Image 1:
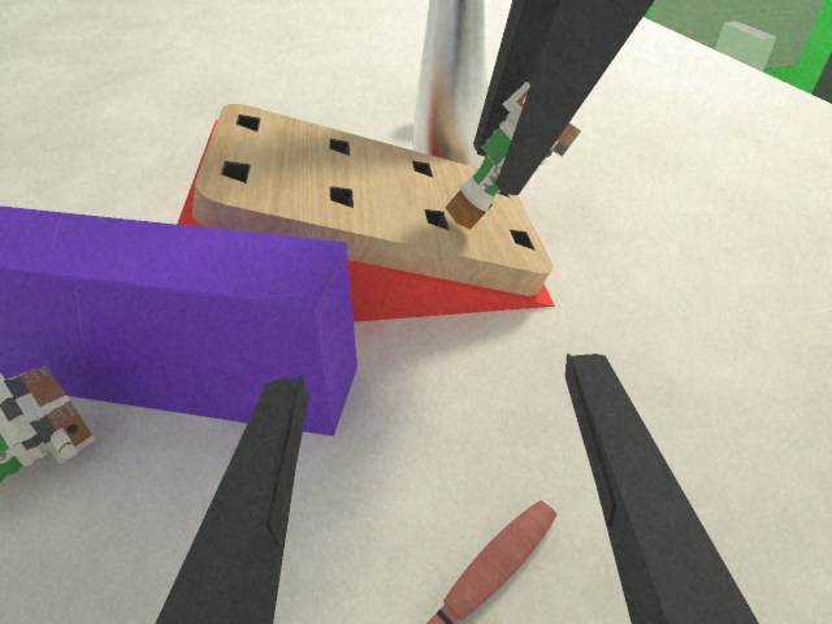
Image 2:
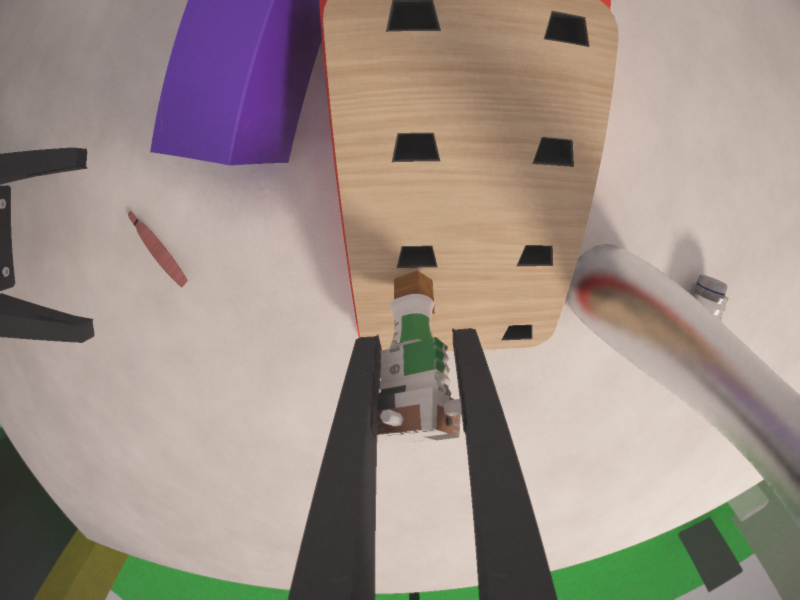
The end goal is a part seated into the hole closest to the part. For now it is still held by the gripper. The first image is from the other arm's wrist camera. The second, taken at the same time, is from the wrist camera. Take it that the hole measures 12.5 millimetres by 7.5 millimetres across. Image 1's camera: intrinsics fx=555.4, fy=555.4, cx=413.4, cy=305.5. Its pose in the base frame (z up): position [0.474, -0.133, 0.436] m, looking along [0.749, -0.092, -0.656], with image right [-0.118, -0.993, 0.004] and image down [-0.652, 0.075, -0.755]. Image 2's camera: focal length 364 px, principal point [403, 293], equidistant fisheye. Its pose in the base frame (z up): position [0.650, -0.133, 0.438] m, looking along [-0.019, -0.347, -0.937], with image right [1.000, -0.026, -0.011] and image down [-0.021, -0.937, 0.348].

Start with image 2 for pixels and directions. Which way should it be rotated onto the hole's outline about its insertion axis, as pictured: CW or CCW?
CW
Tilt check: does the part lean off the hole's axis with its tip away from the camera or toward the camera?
toward
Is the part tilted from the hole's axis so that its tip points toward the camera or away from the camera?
toward
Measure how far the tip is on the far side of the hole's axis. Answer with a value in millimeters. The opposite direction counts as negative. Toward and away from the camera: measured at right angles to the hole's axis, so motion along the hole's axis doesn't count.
6.4
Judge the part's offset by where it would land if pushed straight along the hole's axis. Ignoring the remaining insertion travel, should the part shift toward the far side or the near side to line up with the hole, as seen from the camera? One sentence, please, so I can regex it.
It should shift toward the near side.
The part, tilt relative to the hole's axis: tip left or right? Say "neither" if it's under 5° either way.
neither
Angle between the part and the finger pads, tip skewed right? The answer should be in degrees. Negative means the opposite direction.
1.3
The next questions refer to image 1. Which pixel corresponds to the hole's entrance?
[436, 218]
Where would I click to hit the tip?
[456, 217]
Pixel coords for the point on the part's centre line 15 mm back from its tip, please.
[482, 187]
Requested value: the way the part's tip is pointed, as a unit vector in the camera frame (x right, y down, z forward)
[-0.61, 0.65, 0.46]
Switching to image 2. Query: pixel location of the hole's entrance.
[417, 257]
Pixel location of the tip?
[411, 279]
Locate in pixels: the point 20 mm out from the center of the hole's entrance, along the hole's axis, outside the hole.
[419, 296]
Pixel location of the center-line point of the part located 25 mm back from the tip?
[413, 349]
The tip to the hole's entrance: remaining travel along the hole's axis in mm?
3.5 mm
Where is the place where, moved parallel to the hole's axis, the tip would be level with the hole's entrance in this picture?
[411, 273]
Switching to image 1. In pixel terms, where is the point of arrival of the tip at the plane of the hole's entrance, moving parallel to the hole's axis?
[452, 225]
